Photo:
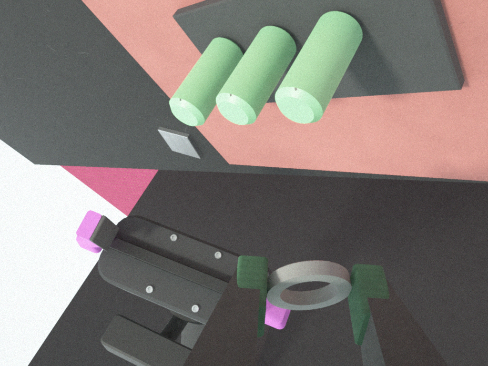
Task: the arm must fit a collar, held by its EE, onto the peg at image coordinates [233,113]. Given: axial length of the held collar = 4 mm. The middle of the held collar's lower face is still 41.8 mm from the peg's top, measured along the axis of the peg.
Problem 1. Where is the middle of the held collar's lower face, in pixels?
(306, 279)
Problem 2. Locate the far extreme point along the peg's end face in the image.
(231, 121)
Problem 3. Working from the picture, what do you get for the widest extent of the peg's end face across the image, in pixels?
34 px
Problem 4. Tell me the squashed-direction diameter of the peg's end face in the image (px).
17 px
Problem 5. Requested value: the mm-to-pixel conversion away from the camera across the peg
1.5
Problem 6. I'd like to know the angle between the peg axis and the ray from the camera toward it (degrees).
61°
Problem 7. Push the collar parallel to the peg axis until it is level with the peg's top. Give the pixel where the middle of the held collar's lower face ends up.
(358, 164)
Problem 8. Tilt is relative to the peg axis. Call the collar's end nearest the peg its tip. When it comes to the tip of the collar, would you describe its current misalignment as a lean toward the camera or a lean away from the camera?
Away
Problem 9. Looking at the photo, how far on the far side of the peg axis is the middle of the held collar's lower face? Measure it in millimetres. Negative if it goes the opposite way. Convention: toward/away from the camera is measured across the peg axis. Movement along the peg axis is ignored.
-9.2
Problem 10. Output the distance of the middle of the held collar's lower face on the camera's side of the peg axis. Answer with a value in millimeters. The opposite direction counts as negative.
+9.2
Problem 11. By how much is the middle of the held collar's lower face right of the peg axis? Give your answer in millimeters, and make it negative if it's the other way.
+45.0
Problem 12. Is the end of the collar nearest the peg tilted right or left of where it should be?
left
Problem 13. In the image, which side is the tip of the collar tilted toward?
Left
